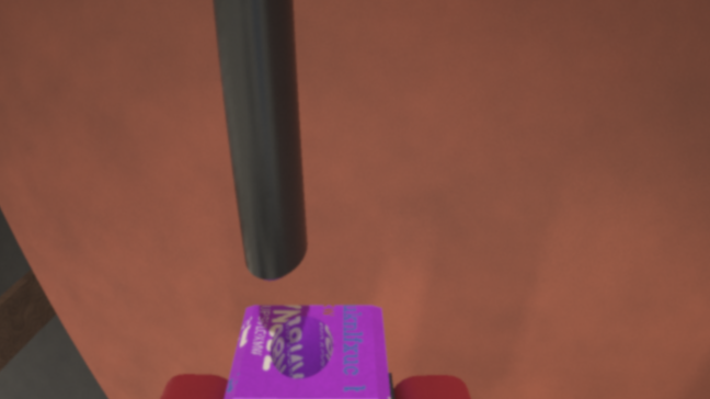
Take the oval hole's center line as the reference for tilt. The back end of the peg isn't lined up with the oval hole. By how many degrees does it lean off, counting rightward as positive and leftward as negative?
-2°
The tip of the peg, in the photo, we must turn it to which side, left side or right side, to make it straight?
left
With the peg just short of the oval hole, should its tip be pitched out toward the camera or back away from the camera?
Out toward the camera
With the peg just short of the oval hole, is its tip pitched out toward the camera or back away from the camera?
Back away from the camera
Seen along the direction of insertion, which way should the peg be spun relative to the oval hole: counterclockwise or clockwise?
It should be spun counterclockwise.
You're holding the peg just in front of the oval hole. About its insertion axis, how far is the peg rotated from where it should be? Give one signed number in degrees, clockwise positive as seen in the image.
+4°
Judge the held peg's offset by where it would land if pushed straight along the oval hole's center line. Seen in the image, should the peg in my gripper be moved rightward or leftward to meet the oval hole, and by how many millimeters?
Rightward, 2.6 mm
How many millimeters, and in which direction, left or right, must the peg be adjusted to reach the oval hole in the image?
2.6 mm, right
